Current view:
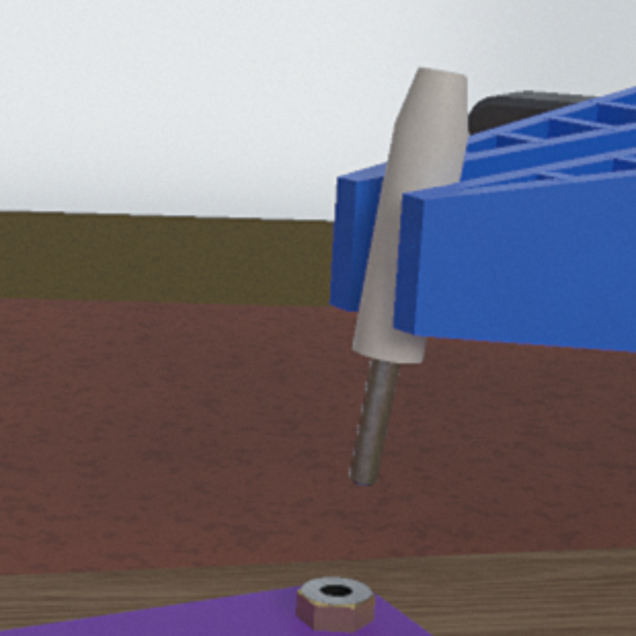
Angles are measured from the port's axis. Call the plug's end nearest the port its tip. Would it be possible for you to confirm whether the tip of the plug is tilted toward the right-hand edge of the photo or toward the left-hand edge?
It is tilted toward the left-hand edge.

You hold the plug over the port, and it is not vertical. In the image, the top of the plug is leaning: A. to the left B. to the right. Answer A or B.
B

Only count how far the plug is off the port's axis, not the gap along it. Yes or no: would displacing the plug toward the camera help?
Yes

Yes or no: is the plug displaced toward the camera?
No

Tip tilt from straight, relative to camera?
3° toward the camera.

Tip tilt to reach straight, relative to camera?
3° away from the camera.

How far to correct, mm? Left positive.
2.7 mm

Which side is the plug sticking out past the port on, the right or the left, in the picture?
right

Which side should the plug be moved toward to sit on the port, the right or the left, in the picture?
left
